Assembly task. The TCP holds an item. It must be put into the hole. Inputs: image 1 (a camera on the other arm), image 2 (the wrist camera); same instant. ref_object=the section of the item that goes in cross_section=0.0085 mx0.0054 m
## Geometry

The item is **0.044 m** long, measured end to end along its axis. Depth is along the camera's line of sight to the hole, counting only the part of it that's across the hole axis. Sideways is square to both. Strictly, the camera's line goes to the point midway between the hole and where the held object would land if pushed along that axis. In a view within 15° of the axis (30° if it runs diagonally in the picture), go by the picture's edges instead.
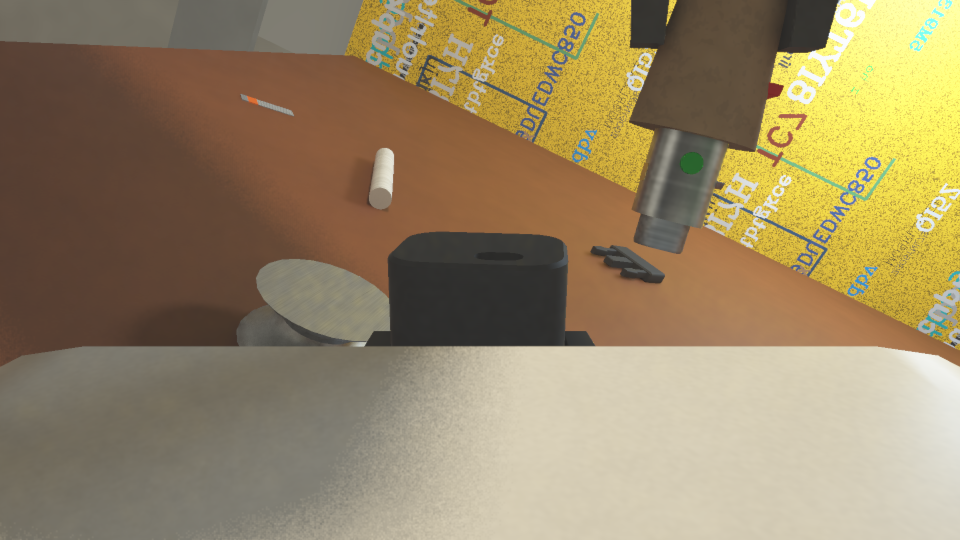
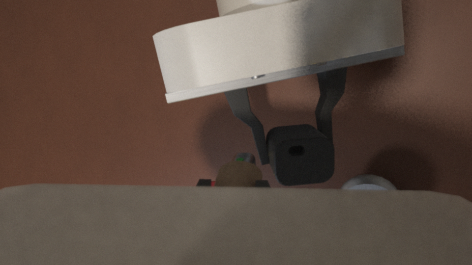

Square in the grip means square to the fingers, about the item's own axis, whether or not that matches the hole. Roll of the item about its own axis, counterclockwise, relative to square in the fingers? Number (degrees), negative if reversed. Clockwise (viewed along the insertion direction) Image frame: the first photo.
8

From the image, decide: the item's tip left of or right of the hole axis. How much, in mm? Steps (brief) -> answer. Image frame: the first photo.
Tip at (656, 247), hole at (498, 256)
Gap along the axis ≈ 2.3 mm
Pushed straight in, it lands at (655, 260)
Its miss has a component of 156.8 px right
Scale that way ≈ 5.81 px/mm
Offset = 156.8 / 5.81 = 27.0 mm
=> Right, 27.0 mm

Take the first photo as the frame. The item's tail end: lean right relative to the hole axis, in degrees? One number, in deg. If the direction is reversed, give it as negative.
13

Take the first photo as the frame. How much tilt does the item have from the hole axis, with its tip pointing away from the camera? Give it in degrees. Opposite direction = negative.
-6
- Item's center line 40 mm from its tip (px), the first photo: (731, 5)
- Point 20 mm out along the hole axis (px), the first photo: (500, 140)
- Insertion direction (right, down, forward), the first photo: [0.00, 0.96, 0.27]
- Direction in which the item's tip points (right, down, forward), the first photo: [-0.24, 0.95, 0.20]
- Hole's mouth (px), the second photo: (296, 150)
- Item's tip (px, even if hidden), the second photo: (245, 157)
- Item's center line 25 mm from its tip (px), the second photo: (237, 182)
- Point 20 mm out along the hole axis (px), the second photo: (307, 164)
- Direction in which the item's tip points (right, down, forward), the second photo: [0.18, -0.35, 0.92]
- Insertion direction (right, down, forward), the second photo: [-0.04, -0.25, 0.97]
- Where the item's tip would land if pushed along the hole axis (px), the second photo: (245, 156)

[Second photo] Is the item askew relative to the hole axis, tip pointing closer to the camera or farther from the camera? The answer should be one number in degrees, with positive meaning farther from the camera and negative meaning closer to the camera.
0

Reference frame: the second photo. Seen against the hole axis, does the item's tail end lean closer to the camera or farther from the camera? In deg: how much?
0°
